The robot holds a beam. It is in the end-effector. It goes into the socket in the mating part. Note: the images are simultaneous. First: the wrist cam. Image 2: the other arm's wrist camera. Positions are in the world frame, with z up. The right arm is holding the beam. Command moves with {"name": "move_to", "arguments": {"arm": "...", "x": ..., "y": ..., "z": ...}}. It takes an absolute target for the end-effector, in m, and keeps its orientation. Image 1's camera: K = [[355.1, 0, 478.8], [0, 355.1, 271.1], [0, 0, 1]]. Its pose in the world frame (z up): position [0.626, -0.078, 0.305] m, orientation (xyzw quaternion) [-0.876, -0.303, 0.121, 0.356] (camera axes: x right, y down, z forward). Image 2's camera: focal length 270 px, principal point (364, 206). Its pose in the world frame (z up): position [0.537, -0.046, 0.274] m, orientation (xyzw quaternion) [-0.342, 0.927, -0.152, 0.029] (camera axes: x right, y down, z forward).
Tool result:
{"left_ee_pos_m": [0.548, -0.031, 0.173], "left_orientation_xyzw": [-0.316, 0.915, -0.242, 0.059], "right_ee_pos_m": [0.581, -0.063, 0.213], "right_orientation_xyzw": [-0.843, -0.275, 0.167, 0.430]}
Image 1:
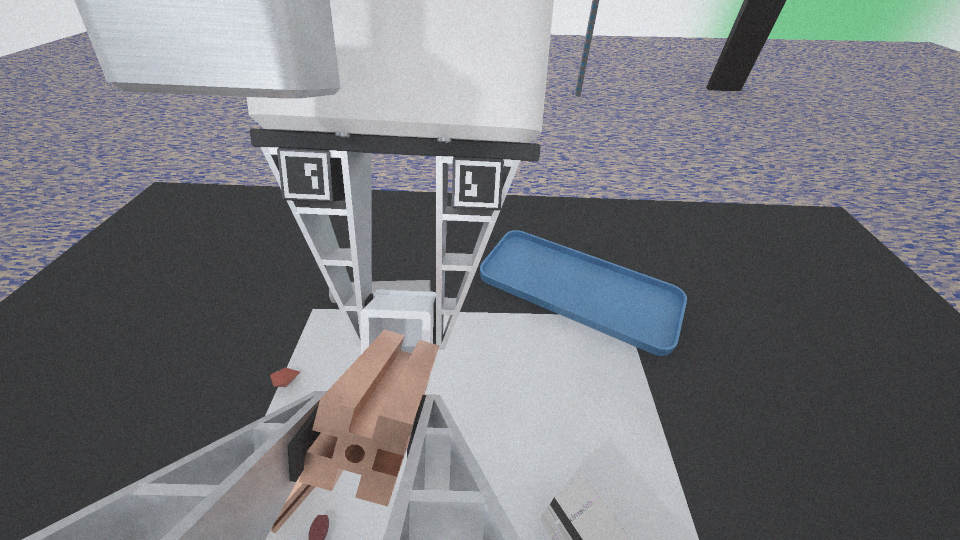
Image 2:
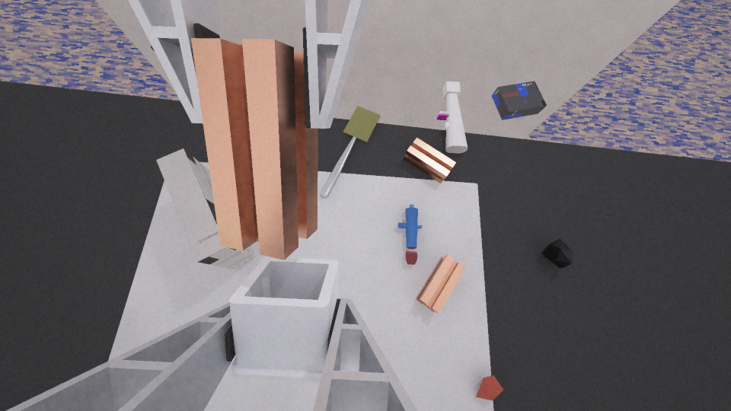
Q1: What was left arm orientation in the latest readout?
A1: [-0.316, 0.915, -0.242, 0.059]

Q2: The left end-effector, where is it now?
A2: [0.548, -0.031, 0.173]
